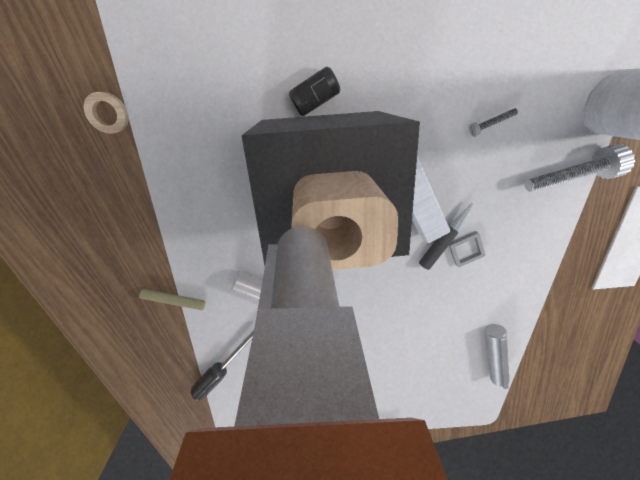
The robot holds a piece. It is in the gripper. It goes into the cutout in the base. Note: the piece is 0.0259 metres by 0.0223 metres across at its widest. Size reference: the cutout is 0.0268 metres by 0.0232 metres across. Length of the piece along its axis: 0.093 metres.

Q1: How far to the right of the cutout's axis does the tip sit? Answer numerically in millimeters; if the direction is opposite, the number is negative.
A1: -16
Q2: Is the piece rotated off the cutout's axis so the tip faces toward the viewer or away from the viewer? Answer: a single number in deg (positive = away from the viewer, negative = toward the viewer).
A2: -1
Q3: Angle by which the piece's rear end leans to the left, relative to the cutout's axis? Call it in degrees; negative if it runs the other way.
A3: 0
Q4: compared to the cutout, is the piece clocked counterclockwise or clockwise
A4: clockwise
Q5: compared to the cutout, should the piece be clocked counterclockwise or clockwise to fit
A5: counterclockwise
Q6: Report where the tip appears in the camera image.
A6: (302, 248)
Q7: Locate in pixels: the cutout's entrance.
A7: (337, 239)
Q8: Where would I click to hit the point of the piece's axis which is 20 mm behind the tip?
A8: (303, 273)
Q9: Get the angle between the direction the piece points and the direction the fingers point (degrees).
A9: 2
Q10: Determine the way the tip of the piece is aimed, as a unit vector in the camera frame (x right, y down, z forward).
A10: [-0.07, -0.47, 0.88]
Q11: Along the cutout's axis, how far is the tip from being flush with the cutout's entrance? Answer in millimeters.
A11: 6 mm
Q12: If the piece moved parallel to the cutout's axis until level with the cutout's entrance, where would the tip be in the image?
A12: (302, 241)
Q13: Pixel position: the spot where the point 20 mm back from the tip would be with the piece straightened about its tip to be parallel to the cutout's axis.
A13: (303, 272)
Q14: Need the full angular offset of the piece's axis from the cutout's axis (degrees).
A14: 1
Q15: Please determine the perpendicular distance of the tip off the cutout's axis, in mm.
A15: 16
